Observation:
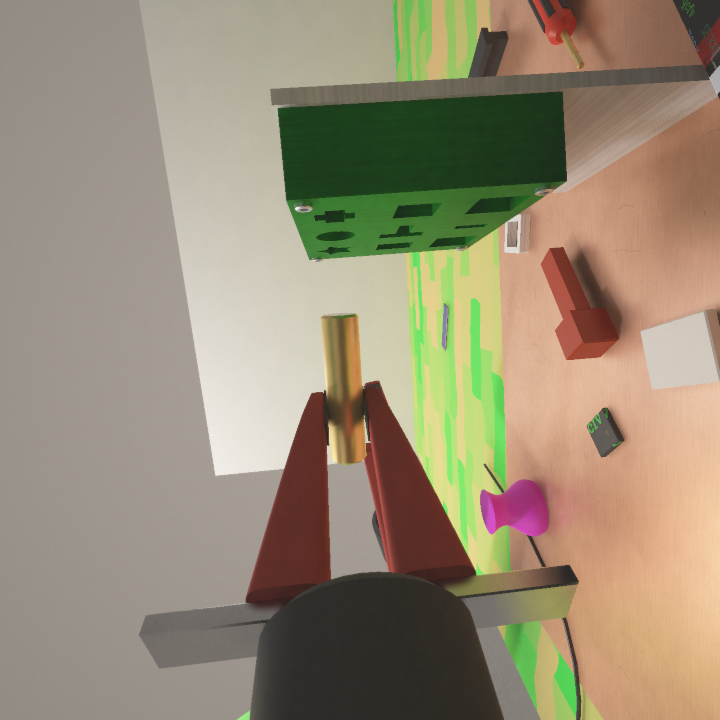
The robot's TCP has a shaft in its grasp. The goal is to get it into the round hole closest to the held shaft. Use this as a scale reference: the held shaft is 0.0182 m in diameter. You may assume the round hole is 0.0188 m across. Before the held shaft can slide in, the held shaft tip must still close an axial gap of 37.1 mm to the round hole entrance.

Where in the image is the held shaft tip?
(339, 314)
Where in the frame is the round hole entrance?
(335, 236)
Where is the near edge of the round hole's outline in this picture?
(335, 231)
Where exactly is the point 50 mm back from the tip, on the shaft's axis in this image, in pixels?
(345, 414)
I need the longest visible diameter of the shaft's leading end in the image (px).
33 px
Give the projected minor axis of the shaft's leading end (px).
2 px
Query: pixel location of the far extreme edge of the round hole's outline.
(335, 240)
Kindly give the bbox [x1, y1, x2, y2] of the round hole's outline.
[315, 231, 355, 241]
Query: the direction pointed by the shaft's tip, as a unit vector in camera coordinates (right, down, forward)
[-0.06, -0.98, -0.18]
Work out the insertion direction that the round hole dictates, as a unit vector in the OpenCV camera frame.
[-0.08, -0.99, -0.06]
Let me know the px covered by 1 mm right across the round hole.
2.1
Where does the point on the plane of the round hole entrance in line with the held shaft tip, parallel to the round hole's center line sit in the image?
(332, 235)
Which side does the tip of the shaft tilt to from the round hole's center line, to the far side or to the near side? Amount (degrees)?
near side, 7.0°
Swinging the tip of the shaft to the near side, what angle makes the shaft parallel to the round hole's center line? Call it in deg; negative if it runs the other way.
-7.0
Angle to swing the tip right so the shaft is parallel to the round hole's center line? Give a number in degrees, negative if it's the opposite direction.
-1.2
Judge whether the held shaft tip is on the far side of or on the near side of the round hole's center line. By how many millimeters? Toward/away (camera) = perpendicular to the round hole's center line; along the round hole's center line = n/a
near side, 1.8 mm
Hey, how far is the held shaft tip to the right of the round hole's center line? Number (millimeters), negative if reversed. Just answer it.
-1.5
